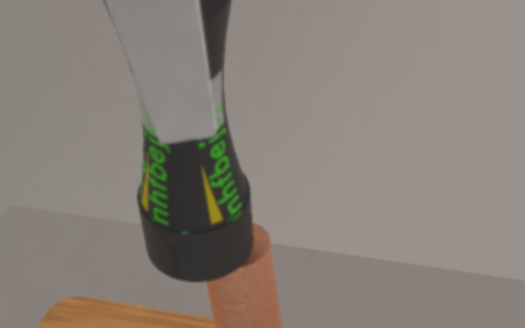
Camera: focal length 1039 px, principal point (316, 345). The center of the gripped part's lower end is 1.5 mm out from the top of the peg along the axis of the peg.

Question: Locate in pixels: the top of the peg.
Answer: (234, 243)
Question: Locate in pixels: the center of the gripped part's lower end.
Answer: (200, 242)
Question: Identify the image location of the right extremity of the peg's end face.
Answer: (269, 237)
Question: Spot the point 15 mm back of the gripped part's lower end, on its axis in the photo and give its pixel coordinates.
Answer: (192, 184)
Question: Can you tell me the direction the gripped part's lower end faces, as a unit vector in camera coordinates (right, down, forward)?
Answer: [0.00, 0.61, 0.79]
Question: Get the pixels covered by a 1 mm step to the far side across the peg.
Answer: 3.5
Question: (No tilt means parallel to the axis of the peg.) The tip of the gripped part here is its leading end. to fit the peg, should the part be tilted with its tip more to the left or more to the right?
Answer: right
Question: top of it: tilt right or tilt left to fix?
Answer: left
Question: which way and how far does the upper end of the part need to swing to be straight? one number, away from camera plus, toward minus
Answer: +6.1°
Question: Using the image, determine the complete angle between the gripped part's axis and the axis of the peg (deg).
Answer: 6.9
